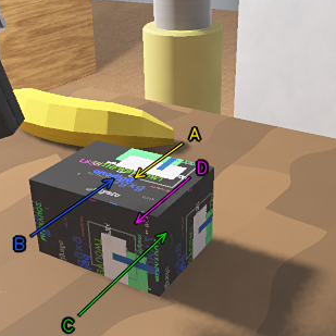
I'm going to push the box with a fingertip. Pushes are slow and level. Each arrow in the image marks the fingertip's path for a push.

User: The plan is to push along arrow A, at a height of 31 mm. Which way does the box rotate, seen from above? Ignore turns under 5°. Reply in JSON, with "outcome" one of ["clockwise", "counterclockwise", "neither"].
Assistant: {"outcome": "neither"}
